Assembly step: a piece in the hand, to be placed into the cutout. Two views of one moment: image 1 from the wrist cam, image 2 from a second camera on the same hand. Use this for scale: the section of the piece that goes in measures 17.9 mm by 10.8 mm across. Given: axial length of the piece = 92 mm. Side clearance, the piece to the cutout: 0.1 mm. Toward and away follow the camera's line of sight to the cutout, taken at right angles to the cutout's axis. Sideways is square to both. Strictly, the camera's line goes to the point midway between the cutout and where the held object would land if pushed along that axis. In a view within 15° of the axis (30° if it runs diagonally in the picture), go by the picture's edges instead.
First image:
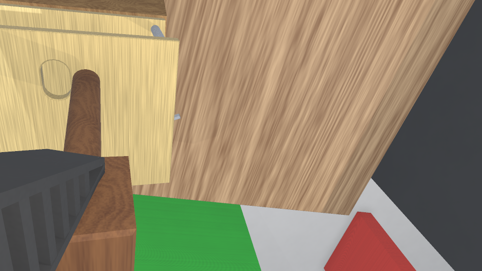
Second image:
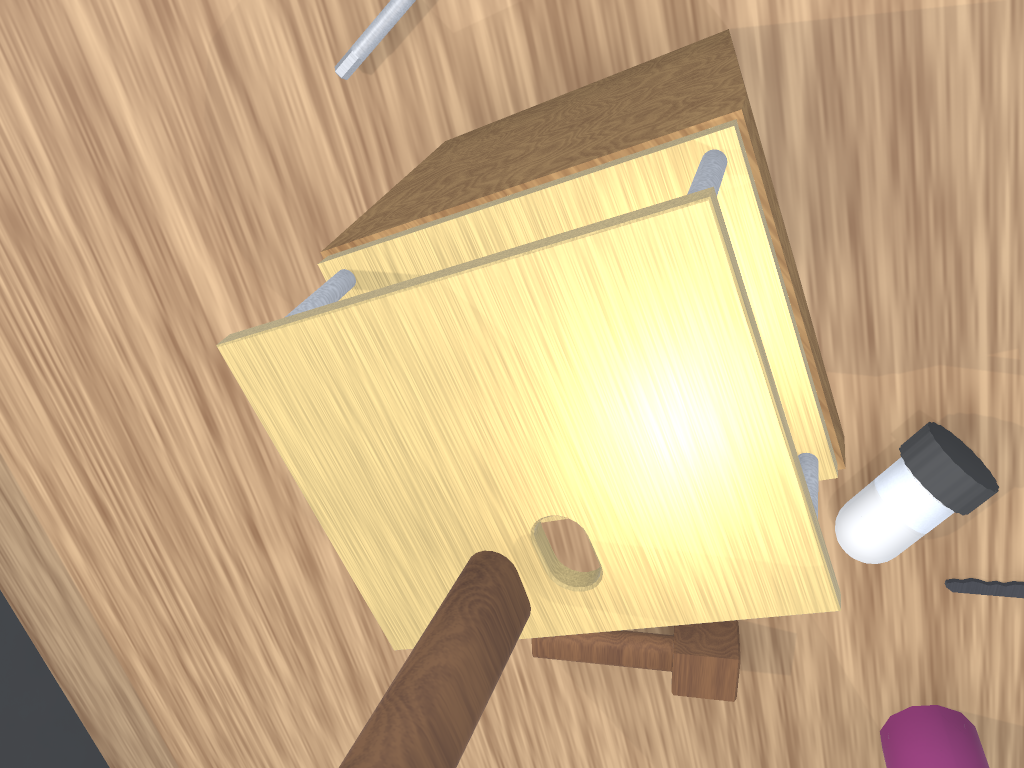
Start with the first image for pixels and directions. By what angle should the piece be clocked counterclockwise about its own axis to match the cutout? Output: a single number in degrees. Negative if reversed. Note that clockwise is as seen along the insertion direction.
1
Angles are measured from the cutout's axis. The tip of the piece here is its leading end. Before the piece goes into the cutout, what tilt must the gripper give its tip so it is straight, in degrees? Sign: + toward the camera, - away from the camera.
-5°
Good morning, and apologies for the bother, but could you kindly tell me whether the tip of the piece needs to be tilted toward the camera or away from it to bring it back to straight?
Away
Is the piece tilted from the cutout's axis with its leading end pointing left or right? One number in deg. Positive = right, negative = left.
-1
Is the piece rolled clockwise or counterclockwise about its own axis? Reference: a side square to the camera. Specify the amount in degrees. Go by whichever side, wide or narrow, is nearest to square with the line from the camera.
4° counterclockwise
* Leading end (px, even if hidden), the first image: (86, 87)
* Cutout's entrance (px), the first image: (55, 80)
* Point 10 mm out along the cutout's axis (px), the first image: (53, 89)
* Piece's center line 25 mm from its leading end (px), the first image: (85, 118)
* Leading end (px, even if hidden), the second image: (499, 587)
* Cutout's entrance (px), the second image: (566, 554)
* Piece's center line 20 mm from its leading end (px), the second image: (462, 655)
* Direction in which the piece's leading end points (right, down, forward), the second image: [0.32, -0.42, 0.85]
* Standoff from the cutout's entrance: 7.6 mm
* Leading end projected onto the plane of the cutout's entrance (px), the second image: (511, 561)
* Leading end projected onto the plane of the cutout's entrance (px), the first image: (87, 81)
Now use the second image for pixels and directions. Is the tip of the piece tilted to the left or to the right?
The tip is tilted to the right.
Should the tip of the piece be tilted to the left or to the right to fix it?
The tip should be tilted to the left.
